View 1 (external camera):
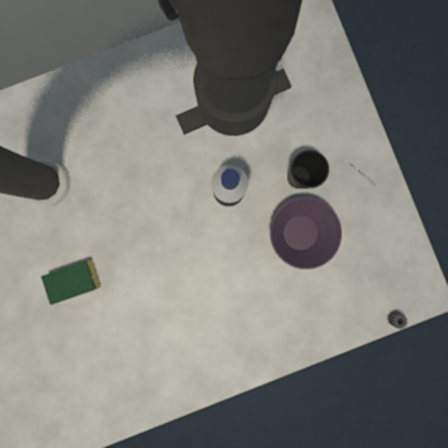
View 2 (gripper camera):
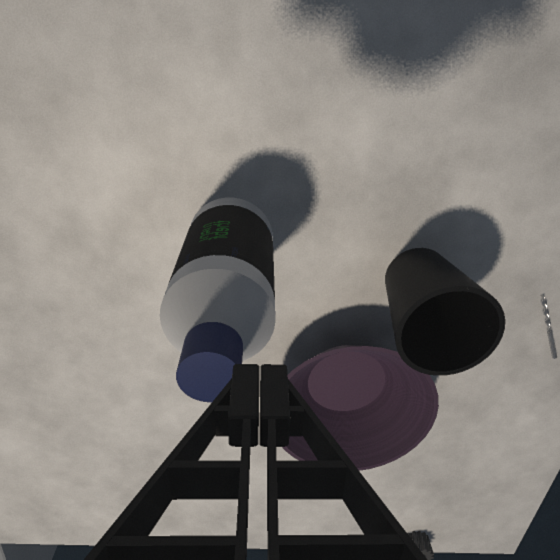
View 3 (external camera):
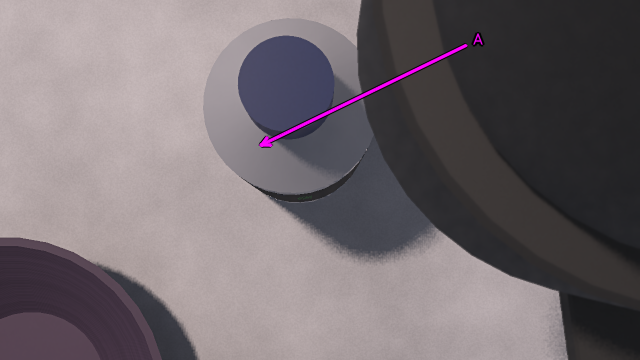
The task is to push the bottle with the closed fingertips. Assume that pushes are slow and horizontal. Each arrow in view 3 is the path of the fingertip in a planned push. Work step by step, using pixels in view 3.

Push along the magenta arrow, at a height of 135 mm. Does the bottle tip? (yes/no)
Center of mass: [294, 120]
Path: [465, 45] to [261, 144]
The push is 135 mm up, and the edge of the base is 30 mm past the center of mass.
Tipping takes table friction over about 0.2, and most tables have more.
Answer: yes
